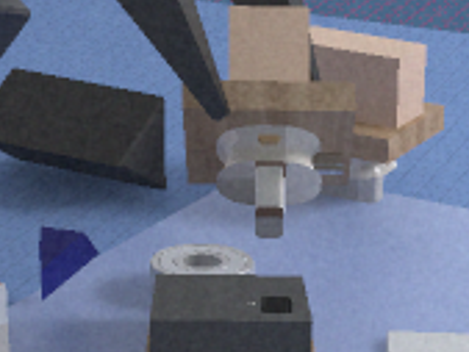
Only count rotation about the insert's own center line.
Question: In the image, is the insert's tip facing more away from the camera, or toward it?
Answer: toward
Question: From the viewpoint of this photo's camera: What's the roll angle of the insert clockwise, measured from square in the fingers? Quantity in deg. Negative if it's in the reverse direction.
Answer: 30
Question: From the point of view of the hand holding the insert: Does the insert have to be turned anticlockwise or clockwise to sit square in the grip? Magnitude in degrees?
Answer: clockwise, 30°
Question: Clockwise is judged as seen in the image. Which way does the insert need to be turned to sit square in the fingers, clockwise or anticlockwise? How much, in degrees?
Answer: anticlockwise, 30°
